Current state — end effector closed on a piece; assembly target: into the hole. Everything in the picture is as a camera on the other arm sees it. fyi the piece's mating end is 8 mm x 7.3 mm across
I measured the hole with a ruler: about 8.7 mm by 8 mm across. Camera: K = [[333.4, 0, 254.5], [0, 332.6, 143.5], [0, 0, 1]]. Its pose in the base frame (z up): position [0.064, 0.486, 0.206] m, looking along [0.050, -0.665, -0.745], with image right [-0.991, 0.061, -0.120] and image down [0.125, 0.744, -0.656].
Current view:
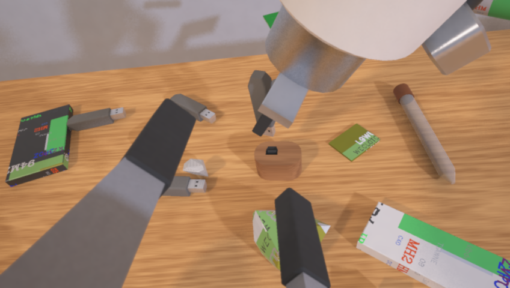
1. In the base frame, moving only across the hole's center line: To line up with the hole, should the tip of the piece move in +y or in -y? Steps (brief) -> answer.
Move right ≈ -0.2 mm, along [-1.00, 0.00, 0.00]
Move away from the camera ≈ -4.1 mm, along [0.00, -1.00, 0.00]
y: -0.2 × 0.0 + -4.1 × -1.0 = 4.1 mm
=> +y
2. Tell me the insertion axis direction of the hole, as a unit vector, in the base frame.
[0.00, 0.00, -1.00]
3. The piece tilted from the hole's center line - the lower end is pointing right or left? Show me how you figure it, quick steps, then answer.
Lower end at [269, 132]
50 mm back along its center line: [258, 77]
If it were straight, that would be at [262, 74]
The difference has a component of 4.2 px left
At about 1.69 px/mm, that's 4.2 / 1.69 = 2.5 mm
Its tail end leans asin(2.5 / 50) = 3° that way, so its lower end points right
=> right
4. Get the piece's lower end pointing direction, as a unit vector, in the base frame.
[-0.05, -0.04, -1.00]
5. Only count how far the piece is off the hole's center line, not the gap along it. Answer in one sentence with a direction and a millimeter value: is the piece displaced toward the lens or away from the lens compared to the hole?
It is displaced 4.1 mm away from the lens.
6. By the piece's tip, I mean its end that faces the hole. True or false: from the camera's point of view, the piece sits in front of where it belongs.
False
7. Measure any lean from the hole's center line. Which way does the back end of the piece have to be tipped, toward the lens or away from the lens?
Away from the lens
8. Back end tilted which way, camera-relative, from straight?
Toward the camera.
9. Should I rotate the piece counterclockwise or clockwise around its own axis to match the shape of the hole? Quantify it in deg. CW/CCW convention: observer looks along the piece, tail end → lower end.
Unclear from this view: probably between 0 deg and 29 deg counterclockwise. A closer look or another angle would help.
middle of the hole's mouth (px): [271, 150]
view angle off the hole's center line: 40 deg
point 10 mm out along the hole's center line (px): [270, 141]
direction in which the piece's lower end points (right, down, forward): [0.17, 0.62, 0.76]
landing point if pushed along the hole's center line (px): [271, 146]
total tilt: 3 deg
